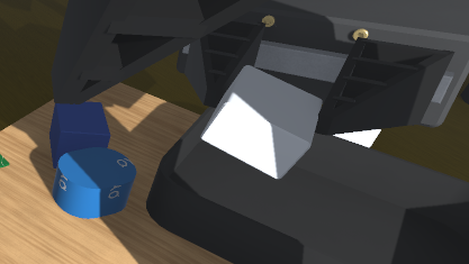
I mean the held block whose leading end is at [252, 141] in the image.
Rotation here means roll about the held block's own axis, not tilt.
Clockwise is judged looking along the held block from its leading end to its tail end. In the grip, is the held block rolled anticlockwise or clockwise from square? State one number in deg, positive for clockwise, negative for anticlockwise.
19
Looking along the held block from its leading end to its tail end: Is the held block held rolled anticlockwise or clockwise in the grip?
Clockwise
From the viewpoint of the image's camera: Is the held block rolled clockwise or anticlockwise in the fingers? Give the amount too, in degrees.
19° clockwise
